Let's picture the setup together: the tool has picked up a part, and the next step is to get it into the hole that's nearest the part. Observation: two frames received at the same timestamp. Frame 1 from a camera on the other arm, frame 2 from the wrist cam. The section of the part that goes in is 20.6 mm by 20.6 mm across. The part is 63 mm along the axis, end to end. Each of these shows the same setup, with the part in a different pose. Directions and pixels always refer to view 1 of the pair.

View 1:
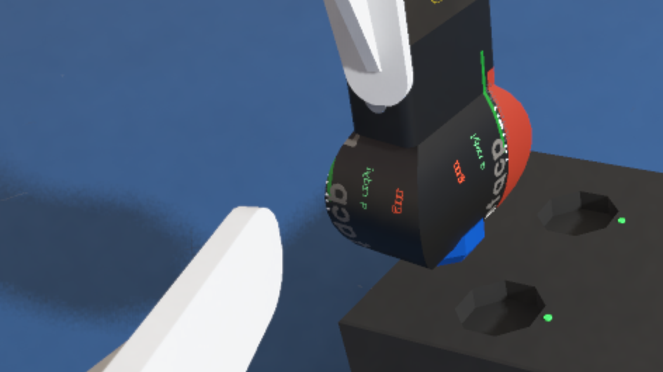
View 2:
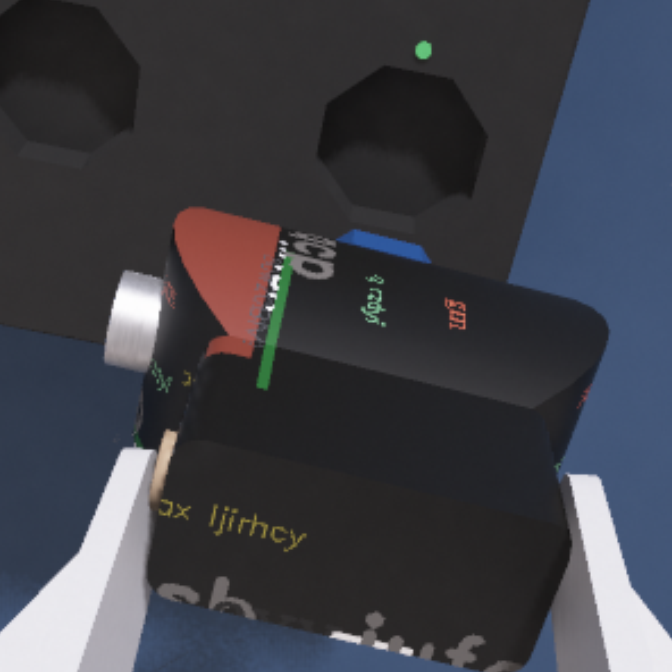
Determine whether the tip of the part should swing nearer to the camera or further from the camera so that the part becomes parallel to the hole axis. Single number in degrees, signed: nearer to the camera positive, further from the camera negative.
2.4

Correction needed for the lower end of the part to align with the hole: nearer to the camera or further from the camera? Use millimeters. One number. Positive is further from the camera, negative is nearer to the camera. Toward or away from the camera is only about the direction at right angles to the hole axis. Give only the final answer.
-9.5

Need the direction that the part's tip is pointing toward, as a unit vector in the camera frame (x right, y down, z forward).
[0.00, 0.79, 0.61]

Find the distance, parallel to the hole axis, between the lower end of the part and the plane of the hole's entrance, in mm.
14.9 mm

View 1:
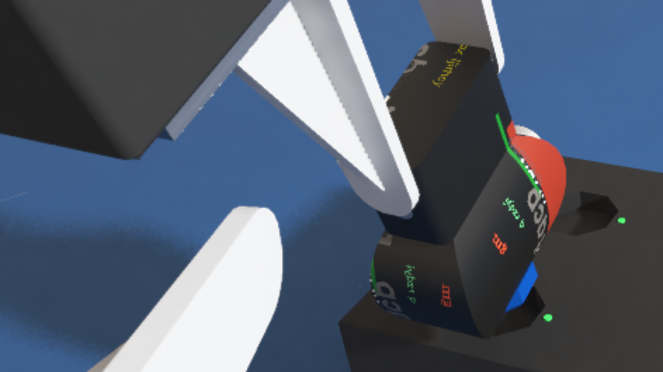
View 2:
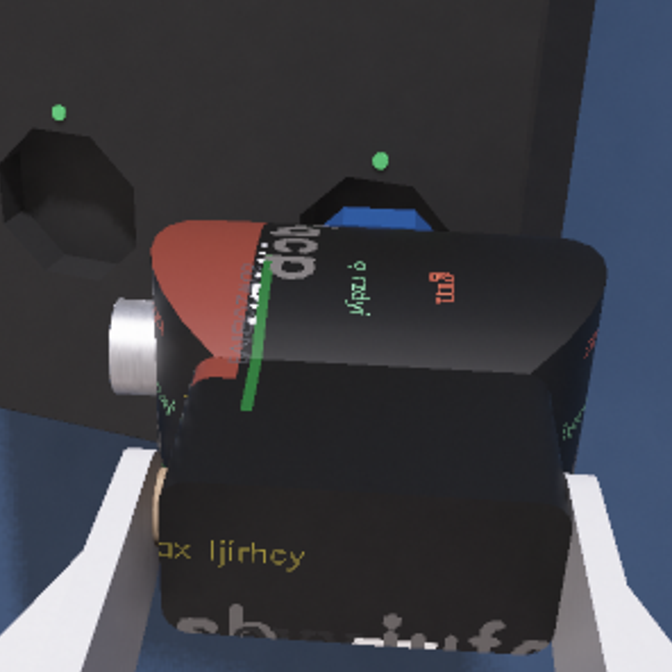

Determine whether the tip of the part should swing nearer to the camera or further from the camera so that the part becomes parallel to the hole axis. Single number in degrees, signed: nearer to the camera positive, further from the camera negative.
13.9

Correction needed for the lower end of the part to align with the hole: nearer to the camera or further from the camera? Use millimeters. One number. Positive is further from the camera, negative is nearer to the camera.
2.8

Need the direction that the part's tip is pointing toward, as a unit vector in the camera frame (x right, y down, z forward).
[0.18, 0.62, 0.77]

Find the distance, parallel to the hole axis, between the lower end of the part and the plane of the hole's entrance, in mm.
7.6 mm

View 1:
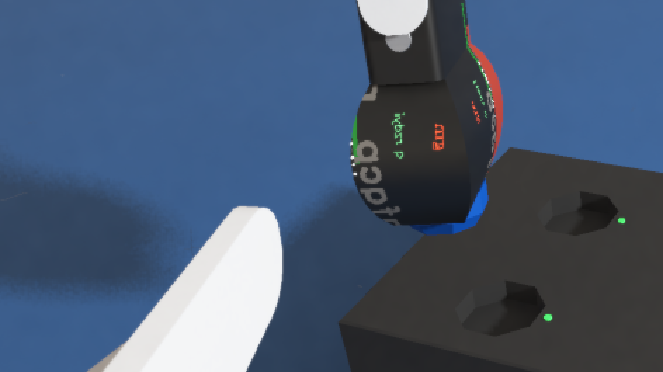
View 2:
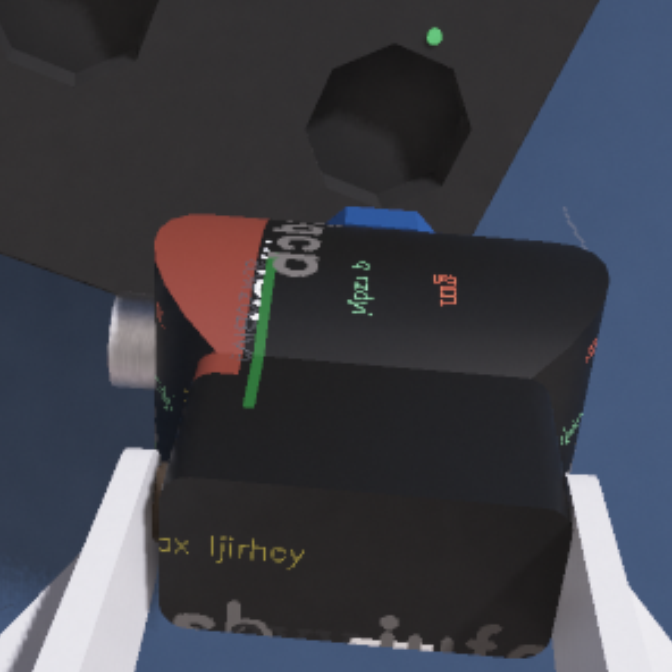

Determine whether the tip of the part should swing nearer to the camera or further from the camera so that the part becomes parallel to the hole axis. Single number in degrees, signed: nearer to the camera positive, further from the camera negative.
-10.2

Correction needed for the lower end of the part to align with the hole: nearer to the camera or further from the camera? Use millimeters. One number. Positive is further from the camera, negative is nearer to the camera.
-7.2

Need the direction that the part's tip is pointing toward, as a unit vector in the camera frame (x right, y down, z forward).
[0.08, 0.90, 0.43]

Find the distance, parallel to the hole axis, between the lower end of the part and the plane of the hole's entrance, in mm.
23.3 mm

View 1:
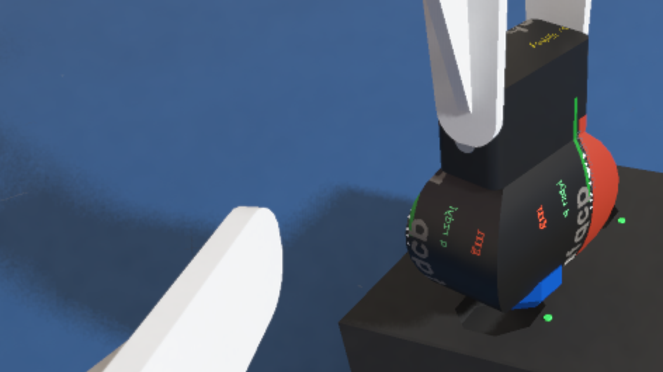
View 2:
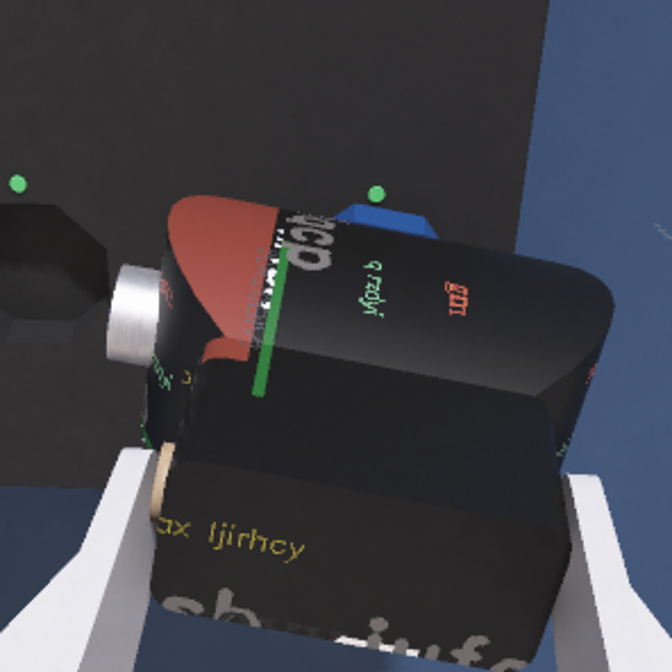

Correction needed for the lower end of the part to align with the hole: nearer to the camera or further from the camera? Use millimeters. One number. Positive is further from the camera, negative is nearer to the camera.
3.1

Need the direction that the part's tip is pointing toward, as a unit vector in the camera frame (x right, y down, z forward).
[-0.03, 0.81, 0.59]

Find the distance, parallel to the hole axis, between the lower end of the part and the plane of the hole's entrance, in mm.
7.0 mm

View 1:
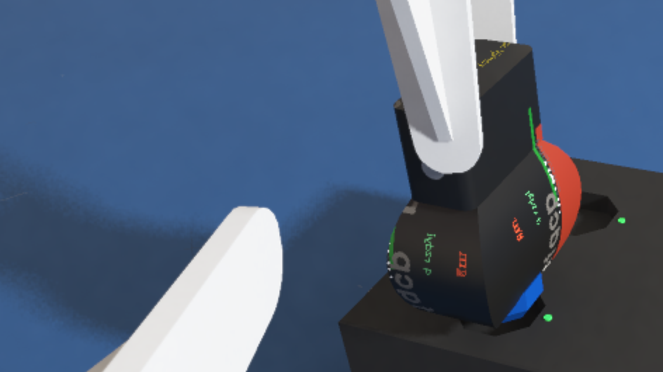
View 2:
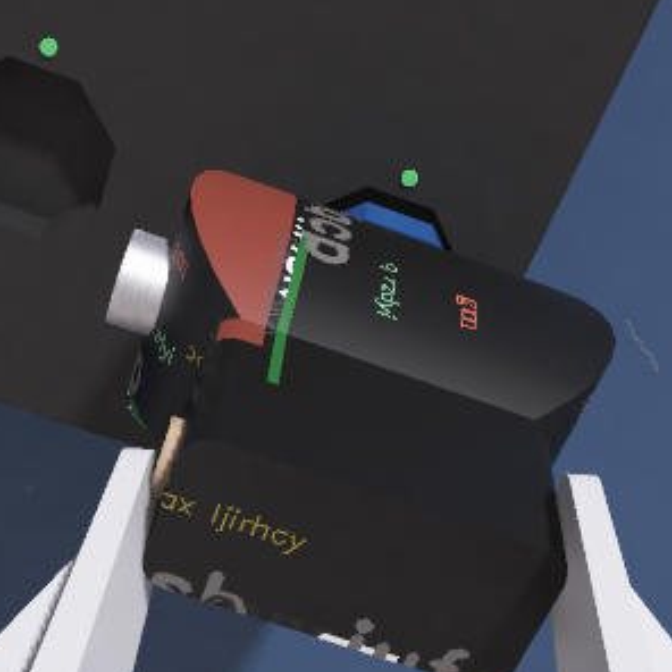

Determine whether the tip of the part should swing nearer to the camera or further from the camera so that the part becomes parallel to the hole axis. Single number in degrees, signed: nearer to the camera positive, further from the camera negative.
0.0

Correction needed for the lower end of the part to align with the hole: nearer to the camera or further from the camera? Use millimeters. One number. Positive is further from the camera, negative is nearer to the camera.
0.1

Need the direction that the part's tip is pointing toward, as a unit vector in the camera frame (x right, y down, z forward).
[0.08, 0.81, 0.59]

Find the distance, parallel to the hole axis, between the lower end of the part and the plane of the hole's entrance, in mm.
1.2 mm

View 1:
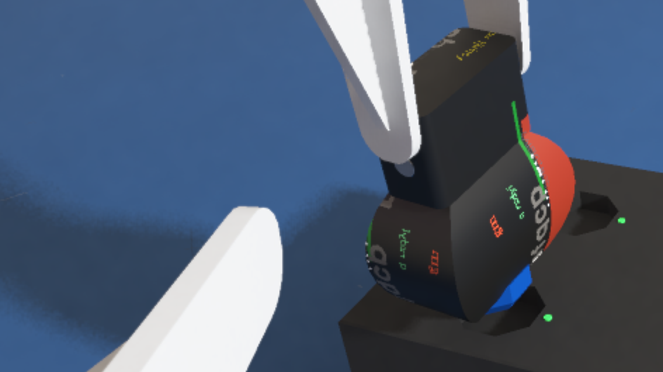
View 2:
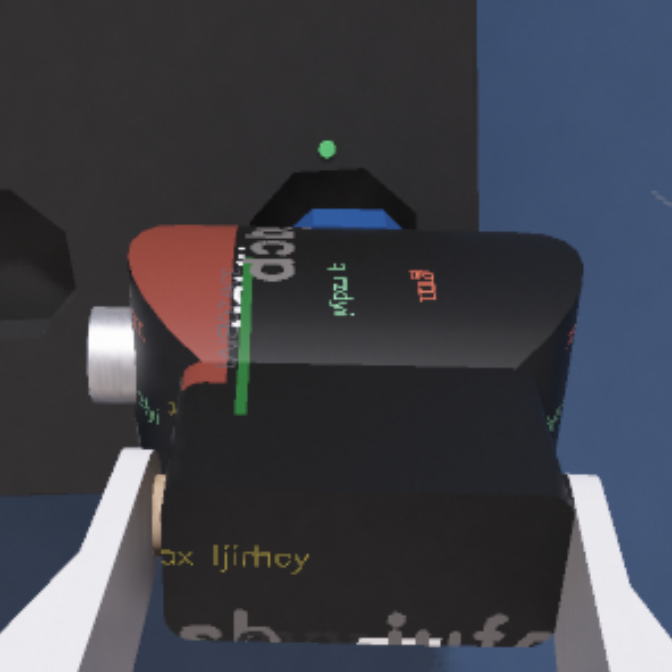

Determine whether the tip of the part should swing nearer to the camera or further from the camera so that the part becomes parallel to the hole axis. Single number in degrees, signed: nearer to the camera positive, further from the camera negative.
3.2

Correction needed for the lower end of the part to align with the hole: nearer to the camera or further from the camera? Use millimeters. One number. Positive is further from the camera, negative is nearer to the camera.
0.4

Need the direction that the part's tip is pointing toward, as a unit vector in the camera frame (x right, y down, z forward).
[0.11, 0.77, 0.63]

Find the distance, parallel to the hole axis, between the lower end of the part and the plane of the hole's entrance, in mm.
5.3 mm
